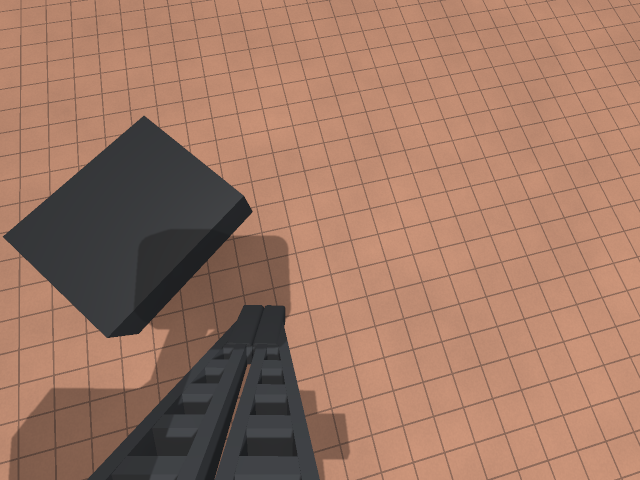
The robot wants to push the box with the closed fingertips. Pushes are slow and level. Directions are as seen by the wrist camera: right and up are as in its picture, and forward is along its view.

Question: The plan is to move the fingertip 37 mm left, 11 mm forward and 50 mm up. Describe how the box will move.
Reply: It slides, and turns counterclockwise by about 30° (seen from above).
